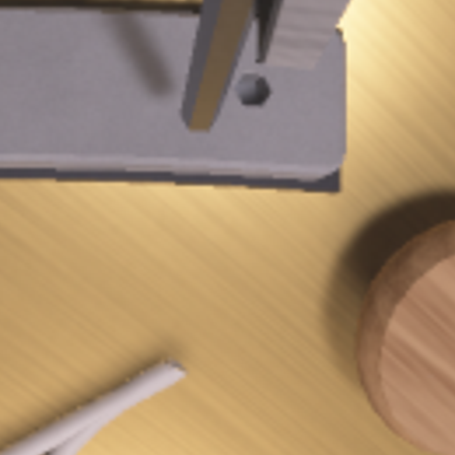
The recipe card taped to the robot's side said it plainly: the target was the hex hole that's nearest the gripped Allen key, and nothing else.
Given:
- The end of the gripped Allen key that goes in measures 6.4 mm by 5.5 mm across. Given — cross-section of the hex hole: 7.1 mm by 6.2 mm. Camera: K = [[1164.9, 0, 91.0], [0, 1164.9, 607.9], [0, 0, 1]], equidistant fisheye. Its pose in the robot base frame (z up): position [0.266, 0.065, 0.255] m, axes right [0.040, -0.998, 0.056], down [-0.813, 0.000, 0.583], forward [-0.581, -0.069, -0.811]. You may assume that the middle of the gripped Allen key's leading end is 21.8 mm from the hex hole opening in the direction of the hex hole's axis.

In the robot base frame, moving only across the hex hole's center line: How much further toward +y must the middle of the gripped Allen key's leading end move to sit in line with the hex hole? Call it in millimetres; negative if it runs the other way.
-14
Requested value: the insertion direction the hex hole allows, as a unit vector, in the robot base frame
[-0.37, 0.00, -0.93]
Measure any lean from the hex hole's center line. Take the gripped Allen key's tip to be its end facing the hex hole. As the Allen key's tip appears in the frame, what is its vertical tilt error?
Tip tilted down
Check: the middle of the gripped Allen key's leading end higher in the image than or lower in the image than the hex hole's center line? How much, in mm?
lower, 10 mm
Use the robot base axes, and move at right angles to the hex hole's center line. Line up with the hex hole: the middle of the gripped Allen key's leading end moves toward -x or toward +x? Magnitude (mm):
+x, 9 mm
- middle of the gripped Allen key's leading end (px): [198, 116]
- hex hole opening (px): [253, 89]
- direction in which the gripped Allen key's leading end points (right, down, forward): [0.03, -0.21, 0.98]
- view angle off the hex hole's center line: 17 degrees
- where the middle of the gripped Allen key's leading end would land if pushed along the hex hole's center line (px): [180, 136]
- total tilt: 6 degrees
